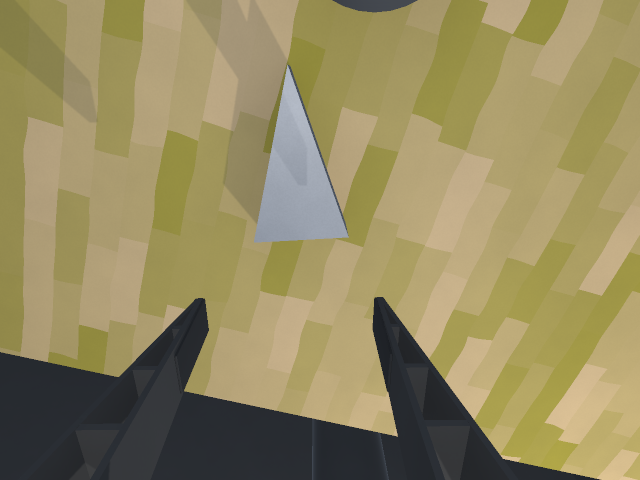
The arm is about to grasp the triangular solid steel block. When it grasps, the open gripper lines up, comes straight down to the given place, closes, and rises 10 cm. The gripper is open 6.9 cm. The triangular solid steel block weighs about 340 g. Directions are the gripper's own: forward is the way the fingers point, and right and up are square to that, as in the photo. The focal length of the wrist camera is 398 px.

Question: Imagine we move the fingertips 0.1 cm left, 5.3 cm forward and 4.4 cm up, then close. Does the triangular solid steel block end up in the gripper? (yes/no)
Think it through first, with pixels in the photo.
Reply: Open fingertips: (222, 180) and (360, 180)
Their height above the table: 1.2 cm
Way in: clear.
The fingers overlap it by 1.0 cm from their tips.
Width at the pads: 3.5 cm
Once gripped, the pads press on it about 15° from head-on.
Weight: about 340 g
Center of mass: (298, 182), 0.1 cm horizontally from the middle of where it's gripped
The pads can hold that.
Answer: yes

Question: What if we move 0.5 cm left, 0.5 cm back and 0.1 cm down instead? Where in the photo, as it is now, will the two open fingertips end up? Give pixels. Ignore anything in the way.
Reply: (193, 323) and (363, 322)

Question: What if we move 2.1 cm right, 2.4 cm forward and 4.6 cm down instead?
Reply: (269, 365) and (403, 364)
